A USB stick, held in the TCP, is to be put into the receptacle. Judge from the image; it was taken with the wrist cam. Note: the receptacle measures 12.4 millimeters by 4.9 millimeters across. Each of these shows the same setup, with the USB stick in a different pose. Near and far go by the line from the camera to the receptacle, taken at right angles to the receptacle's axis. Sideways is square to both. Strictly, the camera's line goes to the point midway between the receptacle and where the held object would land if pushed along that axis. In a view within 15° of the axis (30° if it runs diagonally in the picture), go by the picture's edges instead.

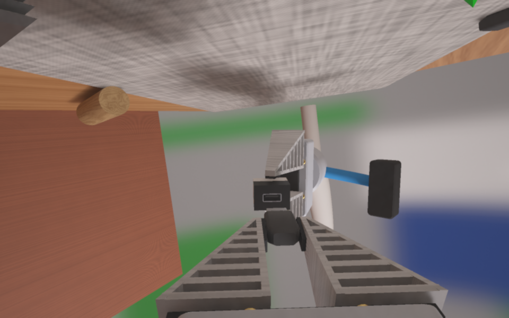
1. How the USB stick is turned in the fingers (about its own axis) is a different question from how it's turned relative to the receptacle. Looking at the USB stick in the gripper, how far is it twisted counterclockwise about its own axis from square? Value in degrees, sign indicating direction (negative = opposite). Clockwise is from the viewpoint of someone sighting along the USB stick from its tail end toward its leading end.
0
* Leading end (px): [276, 211]
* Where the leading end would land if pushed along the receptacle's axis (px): [272, 197]
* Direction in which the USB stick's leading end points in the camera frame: [-0.03, -0.15, 0.99]

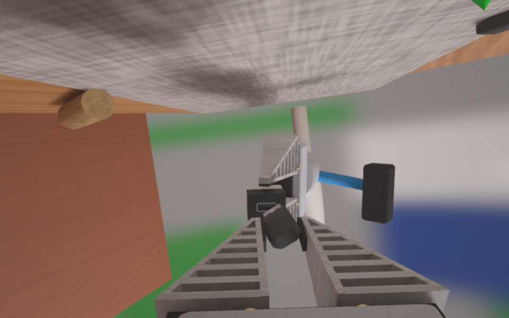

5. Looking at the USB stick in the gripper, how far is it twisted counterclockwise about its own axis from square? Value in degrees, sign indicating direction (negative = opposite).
29
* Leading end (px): [272, 211]
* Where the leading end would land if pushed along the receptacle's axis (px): [269, 202]
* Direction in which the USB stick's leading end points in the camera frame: [-0.11, -0.15, 0.98]

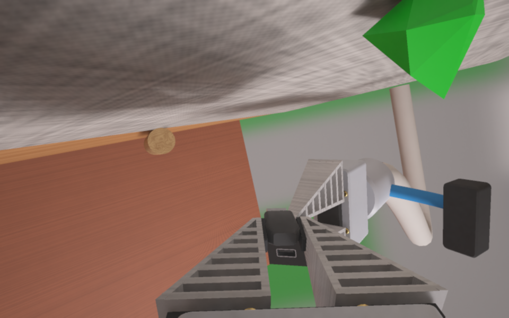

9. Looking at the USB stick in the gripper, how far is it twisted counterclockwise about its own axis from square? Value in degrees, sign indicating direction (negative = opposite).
0
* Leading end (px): [276, 211]
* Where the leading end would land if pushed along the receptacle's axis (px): [280, 204]
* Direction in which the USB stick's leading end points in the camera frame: [-0.03, -0.15, 0.99]

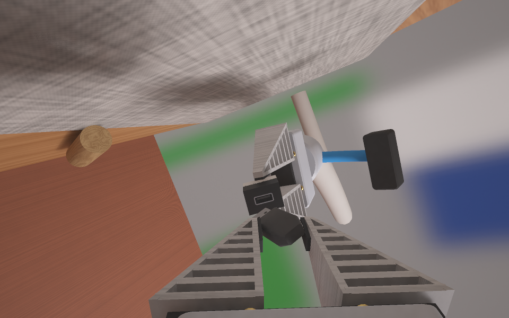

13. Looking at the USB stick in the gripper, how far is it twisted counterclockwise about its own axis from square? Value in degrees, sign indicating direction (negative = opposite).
28
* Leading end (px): [259, 216]
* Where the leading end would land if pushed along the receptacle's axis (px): [257, 201]
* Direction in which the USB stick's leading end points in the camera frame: [-0.42, -0.04, 0.91]

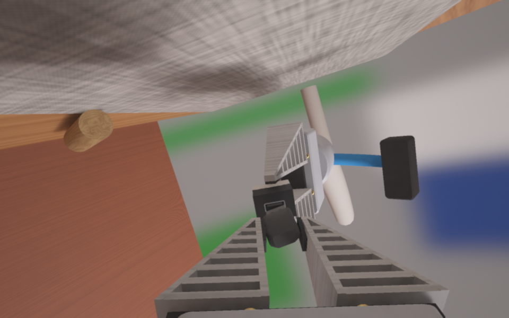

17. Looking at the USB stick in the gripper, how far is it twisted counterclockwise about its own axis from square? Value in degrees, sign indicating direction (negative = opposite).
20
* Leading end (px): [276, 211]
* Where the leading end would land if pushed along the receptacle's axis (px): [275, 206]
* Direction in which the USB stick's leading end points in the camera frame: [-0.03, -0.15, 0.99]

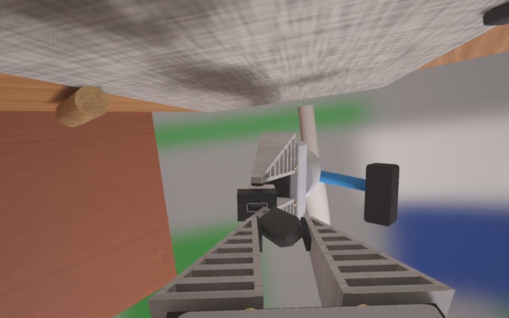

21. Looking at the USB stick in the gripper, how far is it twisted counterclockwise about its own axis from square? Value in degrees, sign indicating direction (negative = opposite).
29
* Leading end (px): [258, 214]
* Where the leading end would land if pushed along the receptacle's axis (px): [257, 207]
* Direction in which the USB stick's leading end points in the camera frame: [-0.45, -0.08, 0.89]

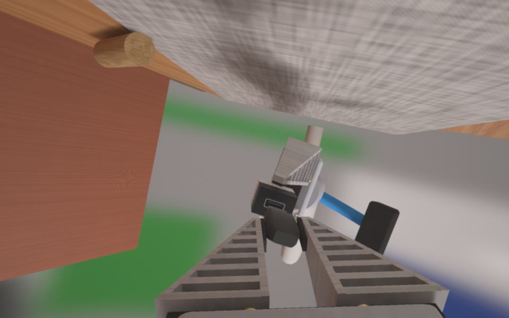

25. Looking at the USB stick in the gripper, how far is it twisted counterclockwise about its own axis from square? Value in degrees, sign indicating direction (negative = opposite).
-19
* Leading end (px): [276, 211]
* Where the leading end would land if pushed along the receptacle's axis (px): [274, 205]
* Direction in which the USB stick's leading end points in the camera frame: [-0.03, -0.15, 0.99]

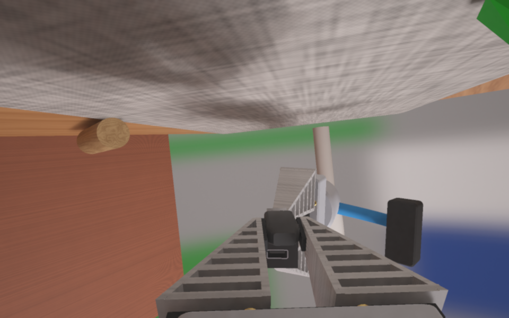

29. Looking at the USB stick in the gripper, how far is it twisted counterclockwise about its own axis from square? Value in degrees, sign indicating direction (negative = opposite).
0
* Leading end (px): [276, 211]
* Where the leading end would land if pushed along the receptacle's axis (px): [276, 211]
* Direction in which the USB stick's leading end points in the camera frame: [-0.03, -0.15, 0.99]
